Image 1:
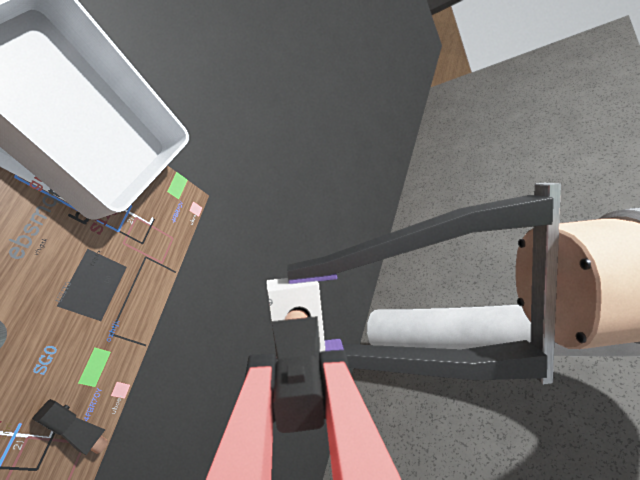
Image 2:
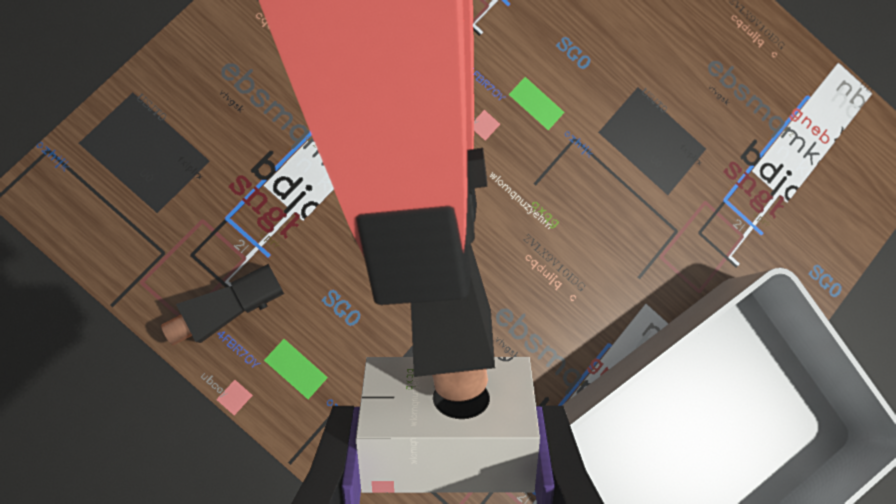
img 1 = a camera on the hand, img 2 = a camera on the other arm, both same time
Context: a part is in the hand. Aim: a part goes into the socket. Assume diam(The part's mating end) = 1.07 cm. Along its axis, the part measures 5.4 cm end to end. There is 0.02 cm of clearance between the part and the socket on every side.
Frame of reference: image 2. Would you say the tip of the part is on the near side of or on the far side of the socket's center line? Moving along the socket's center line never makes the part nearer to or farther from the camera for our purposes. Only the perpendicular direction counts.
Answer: Far side

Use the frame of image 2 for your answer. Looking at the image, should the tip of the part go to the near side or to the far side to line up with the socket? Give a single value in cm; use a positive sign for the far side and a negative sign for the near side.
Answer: -0.15

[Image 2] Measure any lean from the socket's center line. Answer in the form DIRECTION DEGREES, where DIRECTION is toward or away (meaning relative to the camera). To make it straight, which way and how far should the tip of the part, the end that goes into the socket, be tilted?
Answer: away 5

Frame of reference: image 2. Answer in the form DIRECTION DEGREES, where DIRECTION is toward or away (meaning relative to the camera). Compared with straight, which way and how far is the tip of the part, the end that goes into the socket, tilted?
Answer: toward 5

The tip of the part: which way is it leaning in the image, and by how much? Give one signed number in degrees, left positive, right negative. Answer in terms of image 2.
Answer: -8°

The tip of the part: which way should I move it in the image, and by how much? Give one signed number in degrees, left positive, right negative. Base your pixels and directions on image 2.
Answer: 8°

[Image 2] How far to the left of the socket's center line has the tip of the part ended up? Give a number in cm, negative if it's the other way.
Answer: 0.00
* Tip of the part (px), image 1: [296, 320]
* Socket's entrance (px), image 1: [298, 318]
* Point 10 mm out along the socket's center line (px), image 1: [301, 327]
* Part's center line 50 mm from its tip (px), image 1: [299, 404]
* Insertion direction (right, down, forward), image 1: [-0.16, -0.19, 0.97]
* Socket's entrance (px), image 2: [461, 397]
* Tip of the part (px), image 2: [461, 383]
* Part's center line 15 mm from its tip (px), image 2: [451, 322]
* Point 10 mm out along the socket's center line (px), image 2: [461, 360]
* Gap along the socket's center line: 0.24 cm
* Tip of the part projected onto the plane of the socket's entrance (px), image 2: [461, 392]
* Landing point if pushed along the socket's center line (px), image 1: [295, 318]

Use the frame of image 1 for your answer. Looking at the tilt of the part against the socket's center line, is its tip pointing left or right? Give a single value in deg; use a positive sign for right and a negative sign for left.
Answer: 7

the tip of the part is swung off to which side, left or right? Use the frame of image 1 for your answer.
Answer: right
